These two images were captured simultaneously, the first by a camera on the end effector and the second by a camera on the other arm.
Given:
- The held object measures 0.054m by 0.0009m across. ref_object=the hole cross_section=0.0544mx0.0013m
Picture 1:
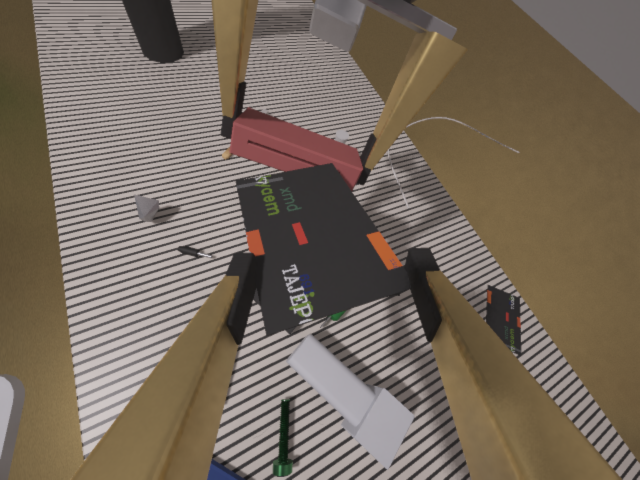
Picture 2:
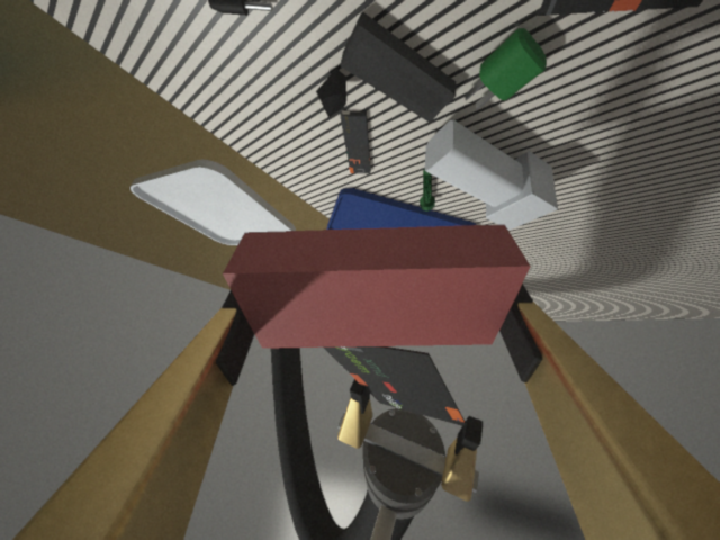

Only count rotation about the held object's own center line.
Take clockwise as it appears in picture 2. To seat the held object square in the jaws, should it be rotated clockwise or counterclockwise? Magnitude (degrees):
Clockwise, 3 degrees

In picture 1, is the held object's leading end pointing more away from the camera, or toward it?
Away

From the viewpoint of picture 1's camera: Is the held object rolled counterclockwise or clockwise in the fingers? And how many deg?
Clockwise, 3 degrees

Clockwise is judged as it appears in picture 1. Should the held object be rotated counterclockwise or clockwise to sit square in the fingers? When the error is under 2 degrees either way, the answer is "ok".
Counterclockwise
